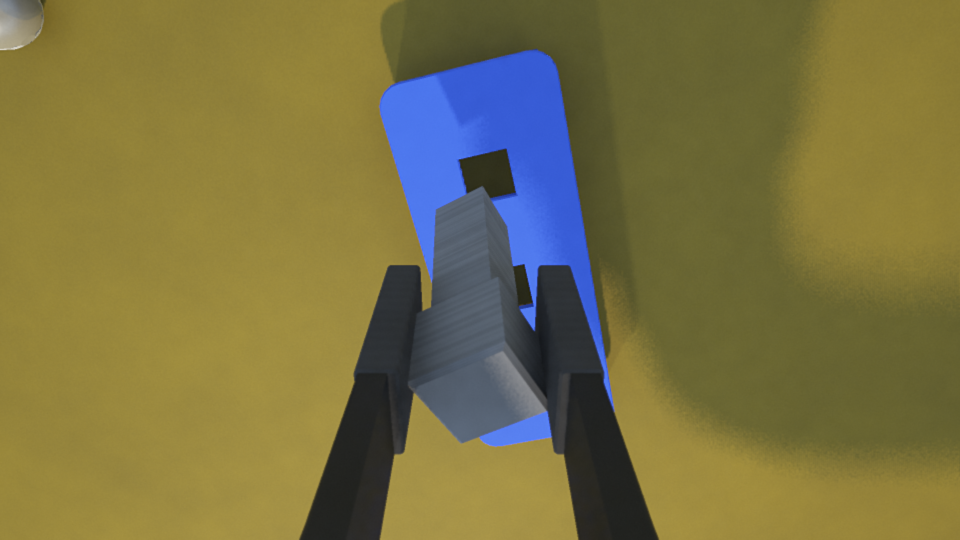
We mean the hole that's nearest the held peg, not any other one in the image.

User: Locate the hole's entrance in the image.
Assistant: [487, 177]
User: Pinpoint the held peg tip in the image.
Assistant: [471, 216]
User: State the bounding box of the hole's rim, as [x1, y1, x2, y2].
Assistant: [458, 148, 516, 205]
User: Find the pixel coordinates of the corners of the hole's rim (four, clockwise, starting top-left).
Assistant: [458, 159], [506, 148], [516, 195], [469, 205]
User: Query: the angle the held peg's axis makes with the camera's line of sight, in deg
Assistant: 31 degrees
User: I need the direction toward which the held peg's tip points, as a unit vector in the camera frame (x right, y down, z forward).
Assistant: [-0.04, -0.58, 0.81]
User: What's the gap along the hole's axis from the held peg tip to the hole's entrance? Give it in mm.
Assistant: 25 mm
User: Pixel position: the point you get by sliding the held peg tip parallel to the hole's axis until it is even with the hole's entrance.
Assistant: [472, 187]
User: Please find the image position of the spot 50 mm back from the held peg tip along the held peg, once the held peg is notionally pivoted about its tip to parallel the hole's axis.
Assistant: [468, 310]
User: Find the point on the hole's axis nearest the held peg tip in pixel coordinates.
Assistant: [488, 205]
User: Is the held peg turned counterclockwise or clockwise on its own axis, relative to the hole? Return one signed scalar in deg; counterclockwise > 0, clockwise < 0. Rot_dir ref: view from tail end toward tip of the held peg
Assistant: 16
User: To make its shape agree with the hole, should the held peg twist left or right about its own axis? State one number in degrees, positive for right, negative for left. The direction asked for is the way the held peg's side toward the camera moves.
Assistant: 16
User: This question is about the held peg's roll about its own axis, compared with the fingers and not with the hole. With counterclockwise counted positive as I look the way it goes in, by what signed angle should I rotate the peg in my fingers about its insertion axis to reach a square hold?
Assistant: -29°
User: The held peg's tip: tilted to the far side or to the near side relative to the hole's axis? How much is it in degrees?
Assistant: near side, 10 degrees
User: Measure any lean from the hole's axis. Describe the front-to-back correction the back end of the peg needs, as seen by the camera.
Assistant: Leaning toward the camera
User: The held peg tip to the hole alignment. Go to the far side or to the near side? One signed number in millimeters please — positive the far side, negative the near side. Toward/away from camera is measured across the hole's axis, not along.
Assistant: -3
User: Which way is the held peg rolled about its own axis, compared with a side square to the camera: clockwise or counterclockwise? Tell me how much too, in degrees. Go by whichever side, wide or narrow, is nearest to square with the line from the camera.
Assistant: counterclockwise, 26 degrees
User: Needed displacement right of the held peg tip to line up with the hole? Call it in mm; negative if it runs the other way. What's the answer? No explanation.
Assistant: 5
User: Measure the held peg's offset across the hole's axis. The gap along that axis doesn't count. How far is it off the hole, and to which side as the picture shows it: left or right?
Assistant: 5 mm to the left
